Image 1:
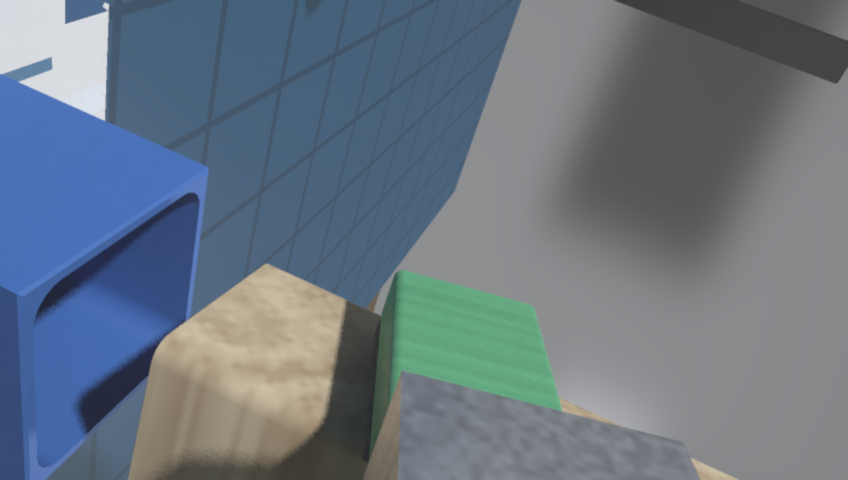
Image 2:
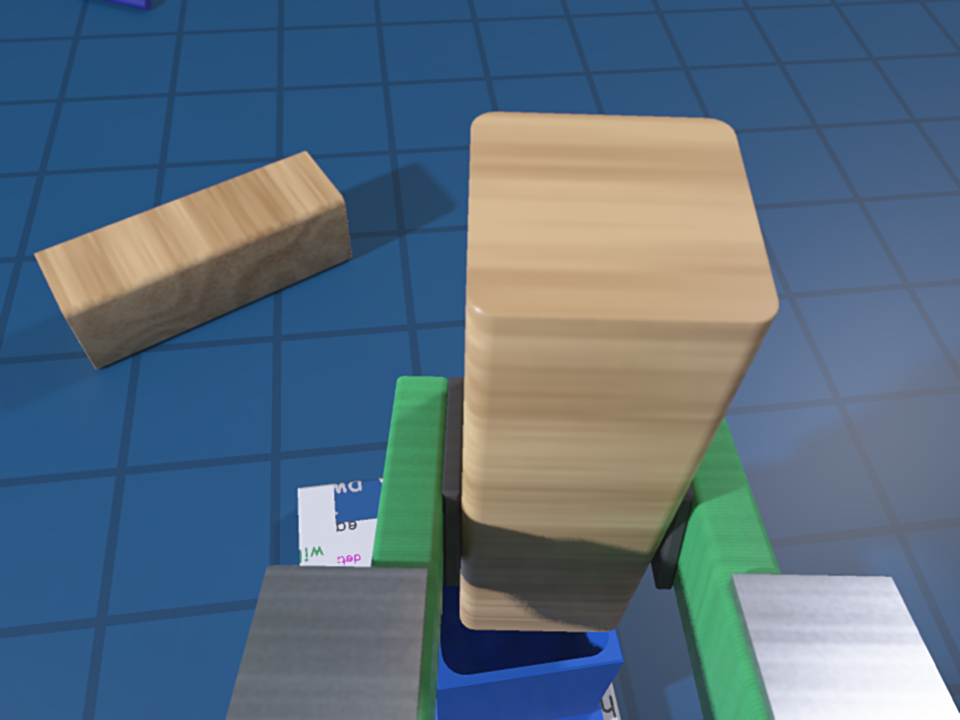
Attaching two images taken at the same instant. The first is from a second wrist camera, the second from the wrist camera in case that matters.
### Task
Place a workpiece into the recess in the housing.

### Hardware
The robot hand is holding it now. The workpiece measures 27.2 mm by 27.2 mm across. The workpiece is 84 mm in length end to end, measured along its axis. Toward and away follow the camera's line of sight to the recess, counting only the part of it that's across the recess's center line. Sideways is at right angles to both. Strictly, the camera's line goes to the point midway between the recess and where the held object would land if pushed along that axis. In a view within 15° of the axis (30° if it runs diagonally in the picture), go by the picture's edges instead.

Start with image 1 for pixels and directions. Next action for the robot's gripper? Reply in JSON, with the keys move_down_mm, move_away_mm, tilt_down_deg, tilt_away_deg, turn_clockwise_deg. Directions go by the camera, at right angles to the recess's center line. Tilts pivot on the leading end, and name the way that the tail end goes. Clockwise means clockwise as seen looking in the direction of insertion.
{"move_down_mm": -1.9, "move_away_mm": -2.8, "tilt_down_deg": 0, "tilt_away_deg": 1, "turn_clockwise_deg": -9}
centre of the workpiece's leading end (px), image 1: [200, 380]
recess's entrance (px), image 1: [123, 325]
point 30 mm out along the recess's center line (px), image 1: [324, 424]
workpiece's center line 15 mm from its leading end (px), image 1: [300, 429]
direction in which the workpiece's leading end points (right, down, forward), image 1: [-0.91, -0.40, 0.16]
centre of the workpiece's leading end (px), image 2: [538, 553]
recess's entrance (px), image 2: [515, 582]
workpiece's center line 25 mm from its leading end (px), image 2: [551, 489]
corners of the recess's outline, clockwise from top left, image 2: [424, 518], [576, 499], [614, 653], [444, 678]
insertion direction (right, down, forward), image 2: [-0.04, 0.59, 0.81]
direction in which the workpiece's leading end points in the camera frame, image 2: [-0.03, 0.58, 0.81]
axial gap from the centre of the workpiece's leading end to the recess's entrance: 12.0 mm
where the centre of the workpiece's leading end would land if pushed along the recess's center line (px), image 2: [532, 579]
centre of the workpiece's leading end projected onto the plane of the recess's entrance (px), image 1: [123, 342]
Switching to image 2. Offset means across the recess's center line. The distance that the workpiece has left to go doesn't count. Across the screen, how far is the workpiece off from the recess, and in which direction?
3.0 mm to the right
